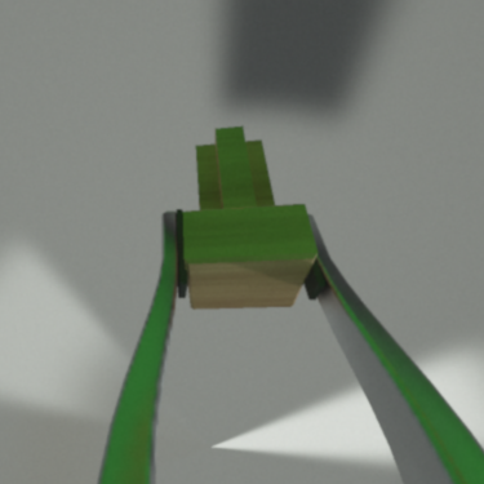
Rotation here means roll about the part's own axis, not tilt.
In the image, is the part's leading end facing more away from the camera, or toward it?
away
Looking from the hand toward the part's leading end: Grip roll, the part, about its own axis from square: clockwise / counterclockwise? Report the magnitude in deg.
counterclockwise, 8 degrees
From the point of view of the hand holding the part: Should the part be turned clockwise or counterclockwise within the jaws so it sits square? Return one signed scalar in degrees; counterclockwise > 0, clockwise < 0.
-8
